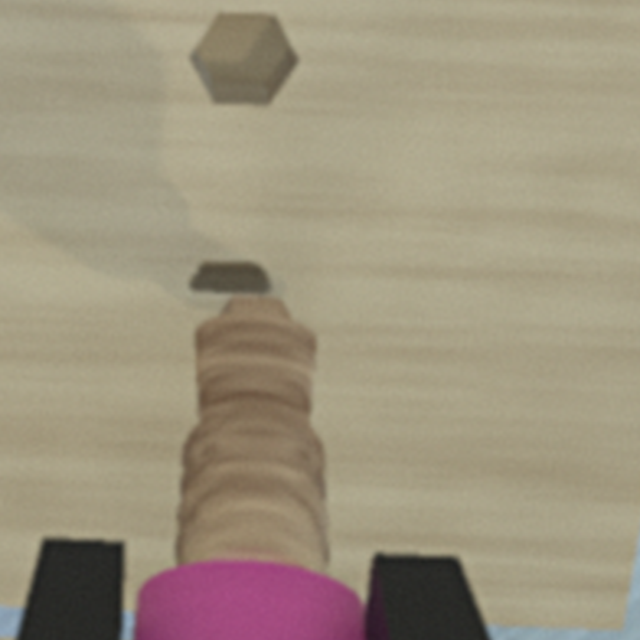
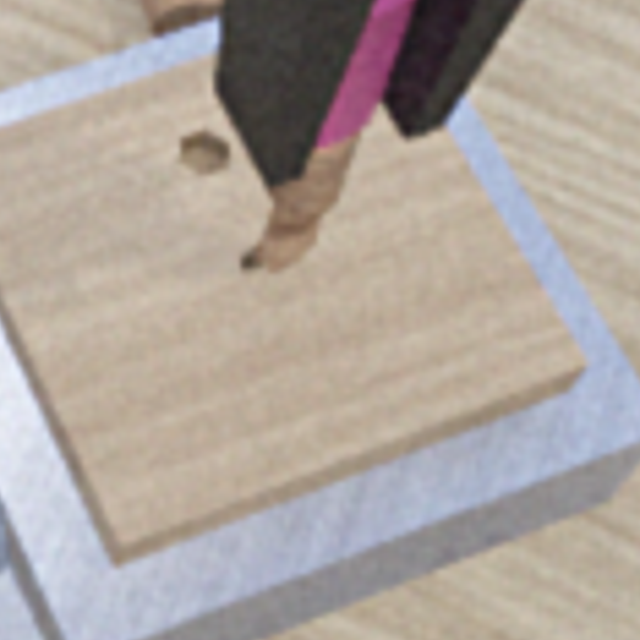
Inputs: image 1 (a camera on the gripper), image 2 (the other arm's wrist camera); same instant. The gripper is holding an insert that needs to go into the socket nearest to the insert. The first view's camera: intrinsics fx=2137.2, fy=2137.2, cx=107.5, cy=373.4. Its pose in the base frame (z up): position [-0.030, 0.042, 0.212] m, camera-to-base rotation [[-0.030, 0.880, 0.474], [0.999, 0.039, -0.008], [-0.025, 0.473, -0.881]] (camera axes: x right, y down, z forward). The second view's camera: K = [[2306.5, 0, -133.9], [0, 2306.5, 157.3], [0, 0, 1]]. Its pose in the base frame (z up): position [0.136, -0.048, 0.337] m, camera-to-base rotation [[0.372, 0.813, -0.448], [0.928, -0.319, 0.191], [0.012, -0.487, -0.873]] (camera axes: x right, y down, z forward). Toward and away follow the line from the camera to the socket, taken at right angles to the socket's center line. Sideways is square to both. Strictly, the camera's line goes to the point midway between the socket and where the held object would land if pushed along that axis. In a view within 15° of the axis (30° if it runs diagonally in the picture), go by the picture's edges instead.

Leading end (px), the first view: (256,307)
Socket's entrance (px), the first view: (230,279)
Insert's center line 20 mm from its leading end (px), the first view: (253,452)
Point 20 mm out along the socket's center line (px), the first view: (238,422)
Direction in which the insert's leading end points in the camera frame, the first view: [0.07, -0.47, 0.88]
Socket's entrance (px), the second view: (260,257)
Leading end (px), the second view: (280,263)
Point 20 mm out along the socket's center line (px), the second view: (287,180)
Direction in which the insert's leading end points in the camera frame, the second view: [0.03, 0.47, 0.88]
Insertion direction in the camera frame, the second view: [-0.01, 0.49, 0.87]
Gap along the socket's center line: 0.3 mm
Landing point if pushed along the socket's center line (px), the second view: (280,264)
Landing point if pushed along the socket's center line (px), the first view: (255,305)
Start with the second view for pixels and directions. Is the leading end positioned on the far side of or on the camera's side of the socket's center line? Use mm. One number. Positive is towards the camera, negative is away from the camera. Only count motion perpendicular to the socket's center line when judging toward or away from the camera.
0.0
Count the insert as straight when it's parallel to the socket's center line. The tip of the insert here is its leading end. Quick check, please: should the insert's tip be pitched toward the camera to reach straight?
Yes
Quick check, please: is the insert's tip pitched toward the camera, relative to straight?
No
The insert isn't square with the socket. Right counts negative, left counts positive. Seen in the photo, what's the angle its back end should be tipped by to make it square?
-2°
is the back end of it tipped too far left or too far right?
left
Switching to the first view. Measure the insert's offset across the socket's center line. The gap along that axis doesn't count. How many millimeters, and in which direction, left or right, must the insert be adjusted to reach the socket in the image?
1.7 mm, left
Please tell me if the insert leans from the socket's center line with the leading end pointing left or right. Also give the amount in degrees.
2 degrees right
